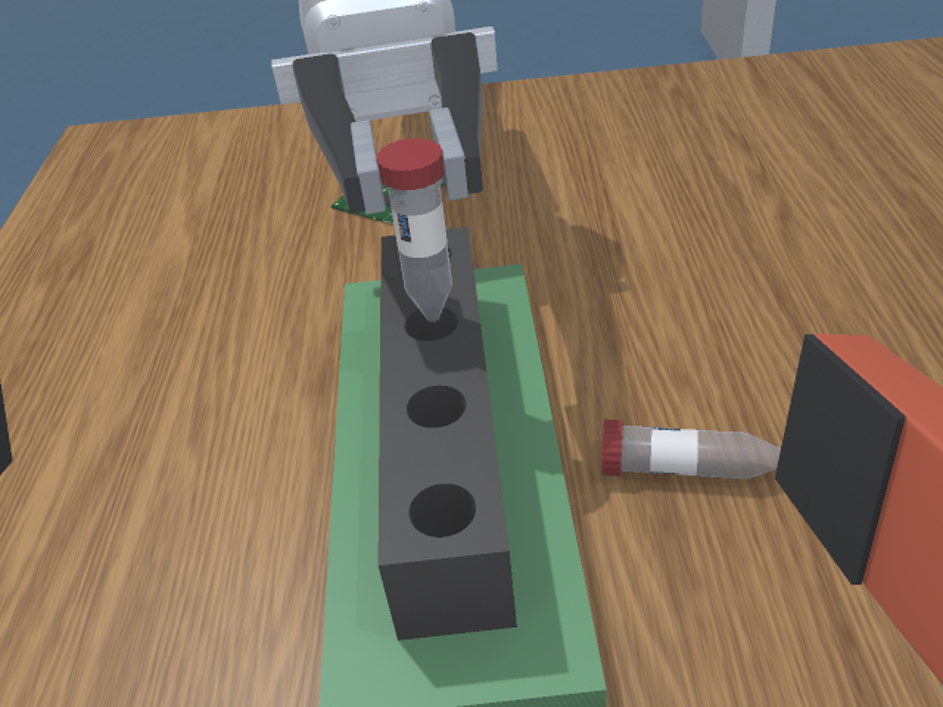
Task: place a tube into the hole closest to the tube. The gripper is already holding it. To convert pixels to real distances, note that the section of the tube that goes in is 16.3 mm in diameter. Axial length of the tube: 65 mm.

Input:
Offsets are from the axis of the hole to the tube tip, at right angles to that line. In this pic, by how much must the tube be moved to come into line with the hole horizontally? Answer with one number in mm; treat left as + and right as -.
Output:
+1 mm
